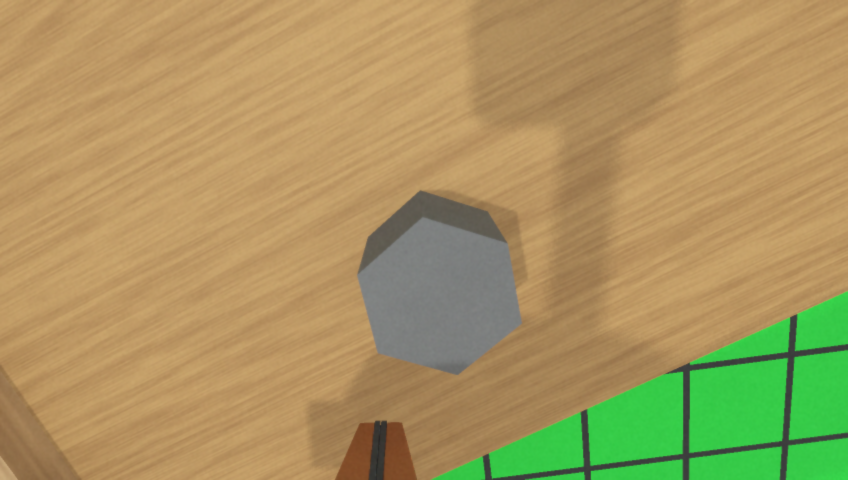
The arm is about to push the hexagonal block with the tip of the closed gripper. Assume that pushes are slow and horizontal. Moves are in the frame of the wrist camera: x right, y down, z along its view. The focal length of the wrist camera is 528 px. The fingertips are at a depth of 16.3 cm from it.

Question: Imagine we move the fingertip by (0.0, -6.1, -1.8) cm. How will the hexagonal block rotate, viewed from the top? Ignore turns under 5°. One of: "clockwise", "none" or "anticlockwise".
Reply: clockwise

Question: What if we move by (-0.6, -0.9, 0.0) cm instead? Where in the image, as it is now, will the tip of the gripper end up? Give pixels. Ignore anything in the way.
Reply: (362, 402)
